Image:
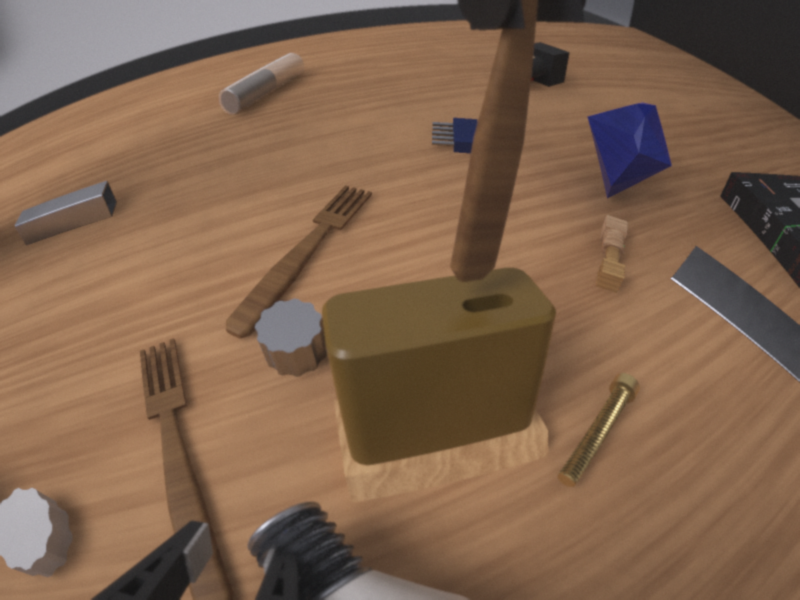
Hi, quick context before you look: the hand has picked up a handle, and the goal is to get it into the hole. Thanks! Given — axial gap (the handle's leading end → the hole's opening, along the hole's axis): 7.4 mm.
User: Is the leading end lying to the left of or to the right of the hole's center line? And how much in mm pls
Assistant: Left, 6 mm

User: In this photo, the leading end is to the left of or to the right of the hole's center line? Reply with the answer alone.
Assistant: Left

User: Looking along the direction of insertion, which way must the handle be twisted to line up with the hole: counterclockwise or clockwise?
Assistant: clockwise

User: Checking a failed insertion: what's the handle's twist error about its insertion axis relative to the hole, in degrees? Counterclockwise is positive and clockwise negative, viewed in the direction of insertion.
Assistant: 14°

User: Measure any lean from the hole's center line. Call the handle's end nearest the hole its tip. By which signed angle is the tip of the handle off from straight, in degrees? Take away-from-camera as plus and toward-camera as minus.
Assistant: -4°

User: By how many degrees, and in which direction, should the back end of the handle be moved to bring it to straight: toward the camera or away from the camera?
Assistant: 4°, toward the camera

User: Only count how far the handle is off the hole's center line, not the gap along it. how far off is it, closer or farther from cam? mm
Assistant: farther, 2 mm

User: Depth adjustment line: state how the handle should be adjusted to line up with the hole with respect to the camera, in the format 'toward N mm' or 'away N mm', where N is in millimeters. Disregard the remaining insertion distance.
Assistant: toward 2 mm

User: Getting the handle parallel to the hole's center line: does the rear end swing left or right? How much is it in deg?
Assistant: Left, 9°

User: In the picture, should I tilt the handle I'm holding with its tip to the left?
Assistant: No

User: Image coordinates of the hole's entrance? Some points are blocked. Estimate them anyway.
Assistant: [487, 302]

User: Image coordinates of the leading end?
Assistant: [470, 277]

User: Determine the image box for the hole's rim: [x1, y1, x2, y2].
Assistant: [462, 293, 512, 312]

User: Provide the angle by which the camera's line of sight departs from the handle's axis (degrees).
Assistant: 61°

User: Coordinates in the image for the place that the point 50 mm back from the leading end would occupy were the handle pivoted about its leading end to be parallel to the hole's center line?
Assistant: [474, 107]

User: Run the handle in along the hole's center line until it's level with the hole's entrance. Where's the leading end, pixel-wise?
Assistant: [469, 298]
